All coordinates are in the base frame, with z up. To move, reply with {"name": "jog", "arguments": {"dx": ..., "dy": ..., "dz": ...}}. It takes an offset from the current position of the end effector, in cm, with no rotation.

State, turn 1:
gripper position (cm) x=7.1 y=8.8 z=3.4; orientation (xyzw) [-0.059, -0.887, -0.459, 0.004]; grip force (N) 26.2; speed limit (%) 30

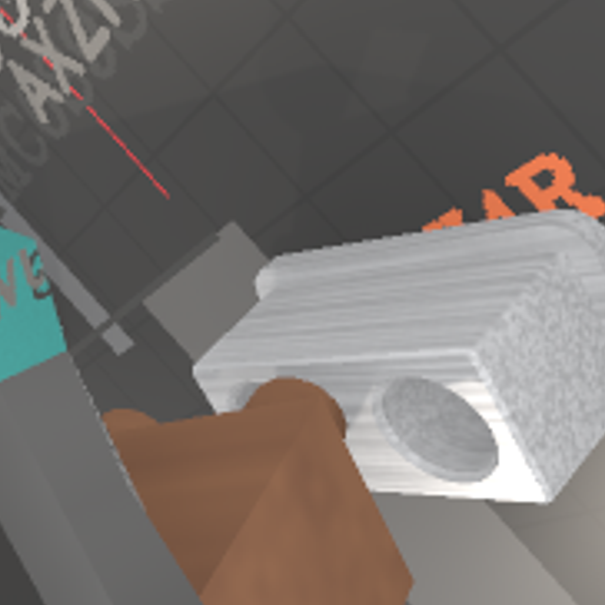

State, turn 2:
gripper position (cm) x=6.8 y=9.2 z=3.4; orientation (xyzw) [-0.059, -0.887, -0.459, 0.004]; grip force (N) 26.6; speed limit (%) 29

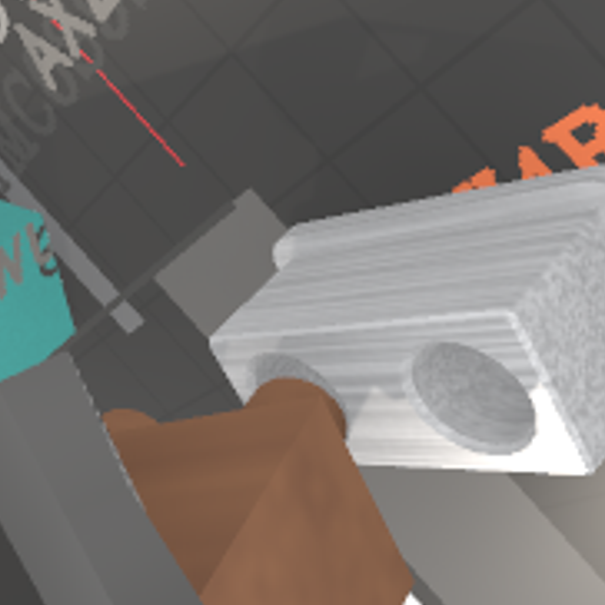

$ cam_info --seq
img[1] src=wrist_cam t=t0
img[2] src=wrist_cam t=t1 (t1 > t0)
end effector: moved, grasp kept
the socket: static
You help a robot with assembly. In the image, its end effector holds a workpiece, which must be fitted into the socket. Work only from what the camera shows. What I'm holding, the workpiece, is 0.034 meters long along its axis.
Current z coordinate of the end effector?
3.4
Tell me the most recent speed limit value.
29%
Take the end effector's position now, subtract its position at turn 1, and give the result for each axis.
x=-0.3 y=0.4 z=0.0
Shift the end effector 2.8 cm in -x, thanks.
{"name": "jog", "arguments": {"dx": -2.8, "dy": 0.0, "dz": 0.0}}
